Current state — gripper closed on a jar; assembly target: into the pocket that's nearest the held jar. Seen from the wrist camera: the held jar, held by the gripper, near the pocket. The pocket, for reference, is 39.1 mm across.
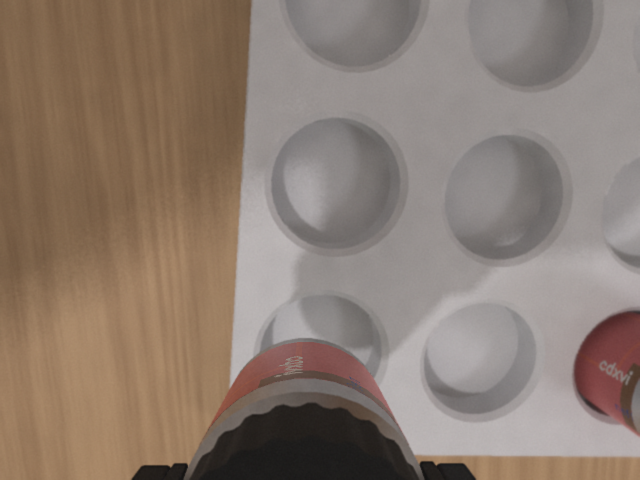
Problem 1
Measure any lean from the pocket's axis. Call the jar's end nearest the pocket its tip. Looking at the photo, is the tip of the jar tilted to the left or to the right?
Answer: To the right.
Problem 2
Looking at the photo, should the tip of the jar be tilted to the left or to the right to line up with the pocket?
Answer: To the left.
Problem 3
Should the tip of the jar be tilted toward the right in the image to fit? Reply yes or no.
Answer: no
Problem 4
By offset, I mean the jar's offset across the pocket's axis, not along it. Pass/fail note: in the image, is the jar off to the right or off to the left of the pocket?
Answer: Off to the left
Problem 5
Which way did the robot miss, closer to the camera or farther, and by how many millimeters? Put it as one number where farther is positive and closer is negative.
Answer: -6.1 mm
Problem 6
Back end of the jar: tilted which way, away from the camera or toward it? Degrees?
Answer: Toward the camera, 11.1°
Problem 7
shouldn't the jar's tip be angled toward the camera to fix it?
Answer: yes
